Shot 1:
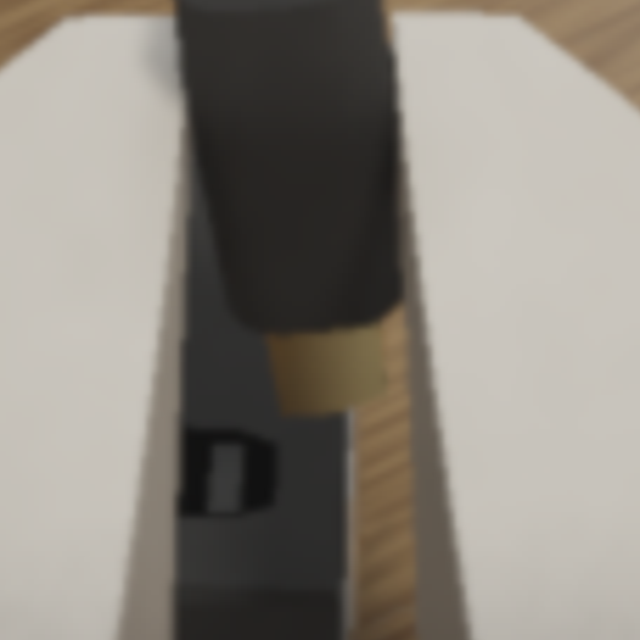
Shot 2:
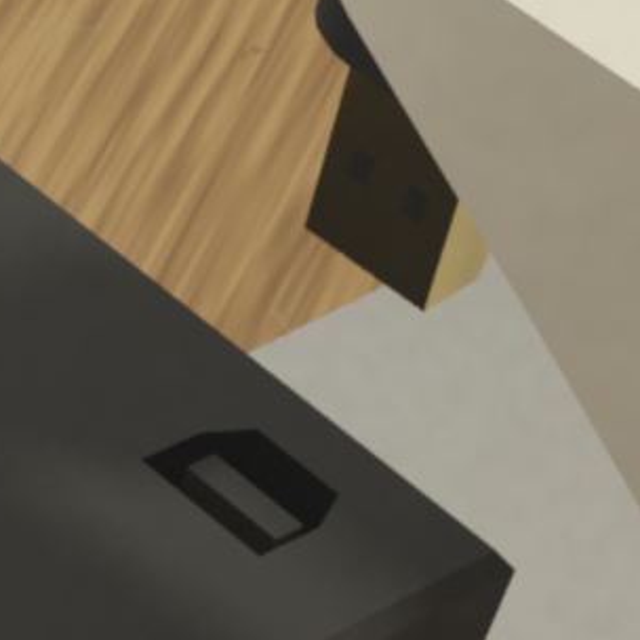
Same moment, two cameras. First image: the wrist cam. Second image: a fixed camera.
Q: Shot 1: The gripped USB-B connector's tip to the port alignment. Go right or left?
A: Left
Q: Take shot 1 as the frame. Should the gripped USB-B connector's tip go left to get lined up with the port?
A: Yes
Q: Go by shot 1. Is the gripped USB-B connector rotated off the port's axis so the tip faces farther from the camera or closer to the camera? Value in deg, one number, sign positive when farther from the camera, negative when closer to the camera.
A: -1
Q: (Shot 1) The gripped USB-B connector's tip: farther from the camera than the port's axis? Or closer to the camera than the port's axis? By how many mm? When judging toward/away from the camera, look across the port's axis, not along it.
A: 0 mm
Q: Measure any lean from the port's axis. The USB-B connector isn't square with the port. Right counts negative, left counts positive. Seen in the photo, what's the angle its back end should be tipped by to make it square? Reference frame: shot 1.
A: -6°
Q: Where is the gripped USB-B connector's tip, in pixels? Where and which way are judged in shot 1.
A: (334, 370)
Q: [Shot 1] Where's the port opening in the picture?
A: (225, 472)
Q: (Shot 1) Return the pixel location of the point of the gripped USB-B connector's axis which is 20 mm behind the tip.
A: (304, 169)
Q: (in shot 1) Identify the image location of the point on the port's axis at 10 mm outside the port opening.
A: (221, 394)
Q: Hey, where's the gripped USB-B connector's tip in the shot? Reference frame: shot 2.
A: (407, 246)
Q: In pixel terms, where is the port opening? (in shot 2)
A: (249, 484)
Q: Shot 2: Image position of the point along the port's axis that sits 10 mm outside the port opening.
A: (306, 331)
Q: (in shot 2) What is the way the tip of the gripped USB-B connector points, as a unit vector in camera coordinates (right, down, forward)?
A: [-0.16, 0.72, 0.67]
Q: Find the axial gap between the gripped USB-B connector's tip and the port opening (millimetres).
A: 12
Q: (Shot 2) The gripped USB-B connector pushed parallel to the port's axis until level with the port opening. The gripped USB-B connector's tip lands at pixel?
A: (336, 429)
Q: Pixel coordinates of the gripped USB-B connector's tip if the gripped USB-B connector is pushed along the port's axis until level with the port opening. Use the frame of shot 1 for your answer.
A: (331, 467)
